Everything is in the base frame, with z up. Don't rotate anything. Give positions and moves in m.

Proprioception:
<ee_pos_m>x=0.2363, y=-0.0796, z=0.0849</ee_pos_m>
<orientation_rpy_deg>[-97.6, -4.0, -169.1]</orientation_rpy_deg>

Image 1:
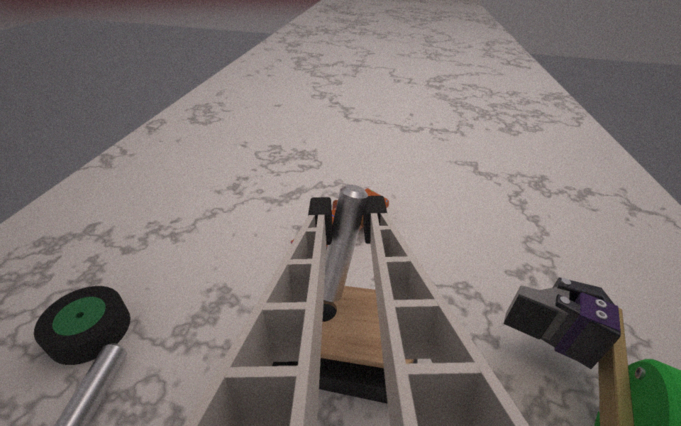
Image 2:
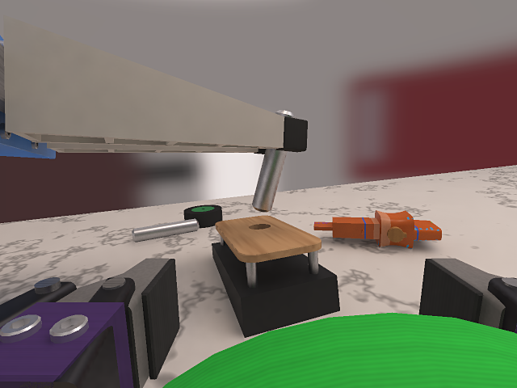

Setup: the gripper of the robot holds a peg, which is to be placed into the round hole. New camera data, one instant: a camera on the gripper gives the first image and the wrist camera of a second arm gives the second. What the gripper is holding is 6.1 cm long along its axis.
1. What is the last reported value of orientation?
[-97.6, -4.0, -169.1]
